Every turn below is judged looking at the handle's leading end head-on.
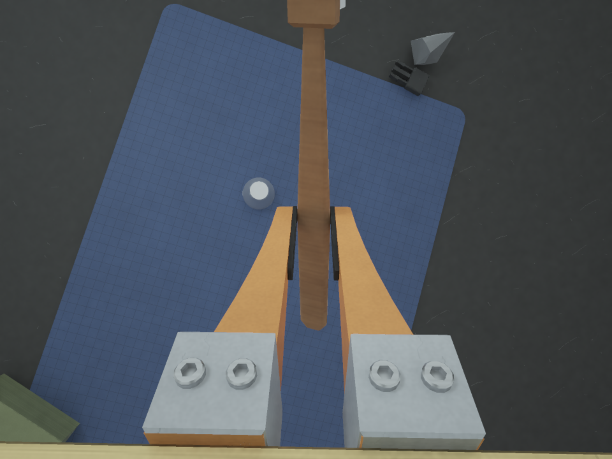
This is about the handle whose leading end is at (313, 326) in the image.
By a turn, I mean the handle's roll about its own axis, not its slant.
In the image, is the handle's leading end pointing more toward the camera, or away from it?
Away

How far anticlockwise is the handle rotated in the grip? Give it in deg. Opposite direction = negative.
18
